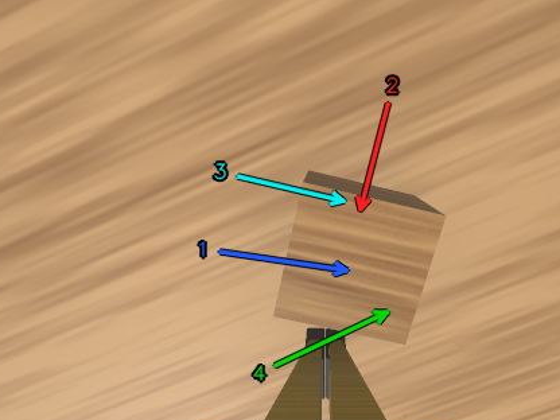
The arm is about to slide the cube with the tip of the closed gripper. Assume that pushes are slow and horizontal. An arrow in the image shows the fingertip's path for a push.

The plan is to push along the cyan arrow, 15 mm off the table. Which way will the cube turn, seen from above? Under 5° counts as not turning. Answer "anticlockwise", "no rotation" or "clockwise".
clockwise
